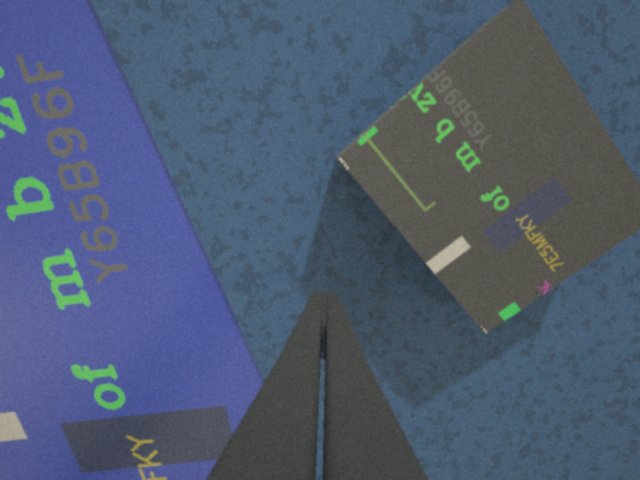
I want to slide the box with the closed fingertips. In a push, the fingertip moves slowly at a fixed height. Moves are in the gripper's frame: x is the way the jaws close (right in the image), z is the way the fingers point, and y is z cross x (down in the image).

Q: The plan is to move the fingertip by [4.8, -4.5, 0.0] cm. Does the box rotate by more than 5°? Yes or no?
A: No

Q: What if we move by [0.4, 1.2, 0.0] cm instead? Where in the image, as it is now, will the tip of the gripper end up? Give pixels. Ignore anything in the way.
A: [332, 329]

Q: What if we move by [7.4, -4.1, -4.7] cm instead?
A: [611, 254]
